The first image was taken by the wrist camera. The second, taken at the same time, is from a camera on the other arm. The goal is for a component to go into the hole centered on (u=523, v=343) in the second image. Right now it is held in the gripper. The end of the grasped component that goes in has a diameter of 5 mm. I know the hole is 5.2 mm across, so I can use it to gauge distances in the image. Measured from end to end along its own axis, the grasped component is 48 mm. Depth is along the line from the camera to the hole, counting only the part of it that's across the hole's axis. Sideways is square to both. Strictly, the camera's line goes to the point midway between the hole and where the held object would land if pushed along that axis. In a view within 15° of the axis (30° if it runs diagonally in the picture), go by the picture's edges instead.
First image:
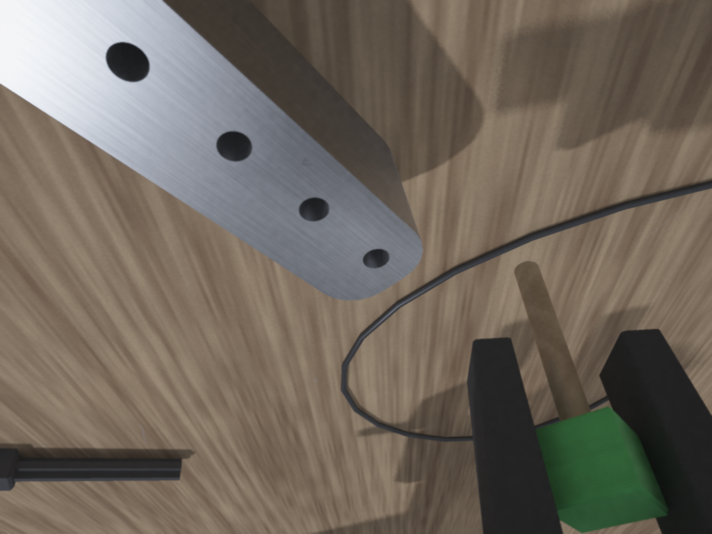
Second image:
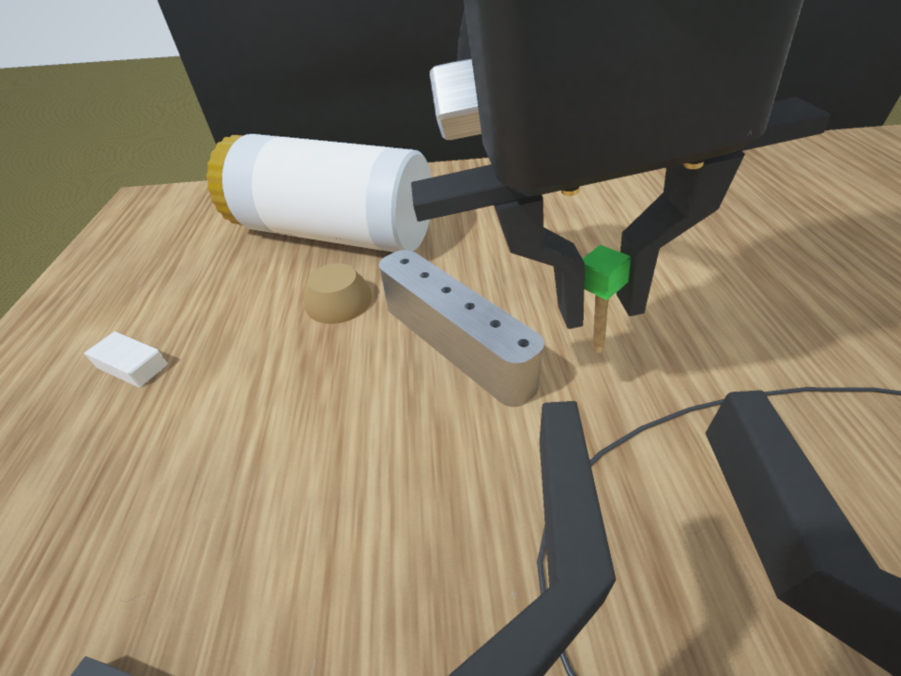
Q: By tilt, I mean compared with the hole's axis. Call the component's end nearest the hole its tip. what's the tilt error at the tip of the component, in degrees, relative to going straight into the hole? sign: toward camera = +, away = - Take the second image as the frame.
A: -3°
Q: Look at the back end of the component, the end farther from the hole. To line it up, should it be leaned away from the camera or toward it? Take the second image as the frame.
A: Away
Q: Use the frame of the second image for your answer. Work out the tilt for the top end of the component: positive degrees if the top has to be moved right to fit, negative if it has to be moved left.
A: +7°
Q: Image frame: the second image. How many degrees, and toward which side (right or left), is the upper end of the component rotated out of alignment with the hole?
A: 7° to the left
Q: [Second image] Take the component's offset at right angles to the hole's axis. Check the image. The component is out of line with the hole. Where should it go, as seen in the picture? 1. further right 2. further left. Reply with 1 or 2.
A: 2
